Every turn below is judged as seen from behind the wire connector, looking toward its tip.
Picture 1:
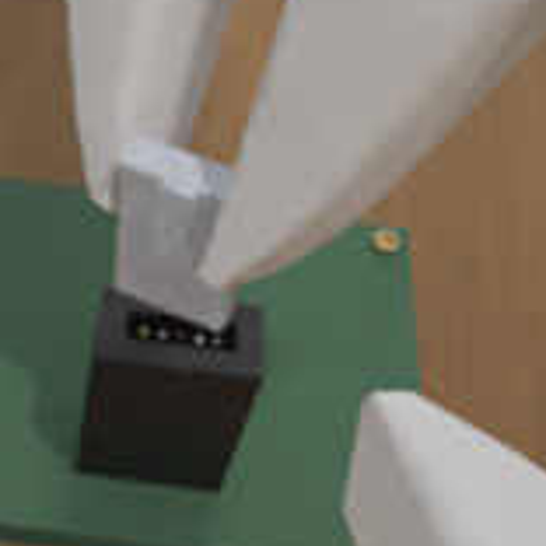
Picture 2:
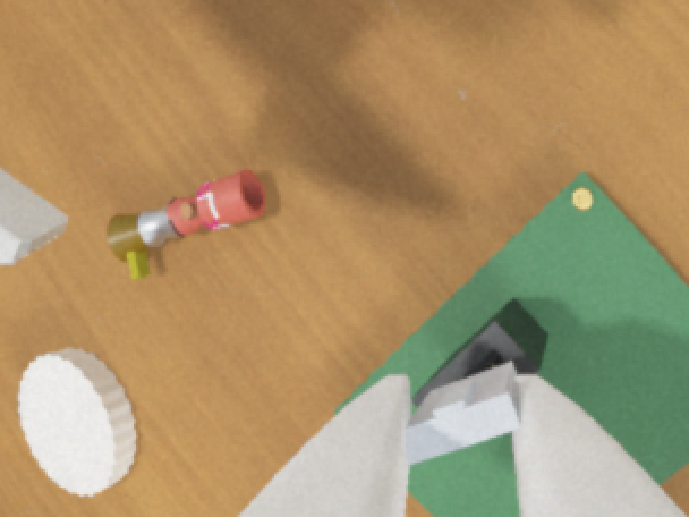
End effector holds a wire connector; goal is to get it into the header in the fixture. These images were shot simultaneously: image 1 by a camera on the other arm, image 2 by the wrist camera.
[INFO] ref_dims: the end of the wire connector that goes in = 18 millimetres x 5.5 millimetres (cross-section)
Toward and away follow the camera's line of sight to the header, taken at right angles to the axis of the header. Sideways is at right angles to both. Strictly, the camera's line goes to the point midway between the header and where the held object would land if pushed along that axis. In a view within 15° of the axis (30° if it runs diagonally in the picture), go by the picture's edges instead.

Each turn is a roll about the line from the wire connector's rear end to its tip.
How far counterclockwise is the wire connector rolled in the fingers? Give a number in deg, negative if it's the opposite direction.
+22

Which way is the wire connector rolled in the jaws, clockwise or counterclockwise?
counterclockwise
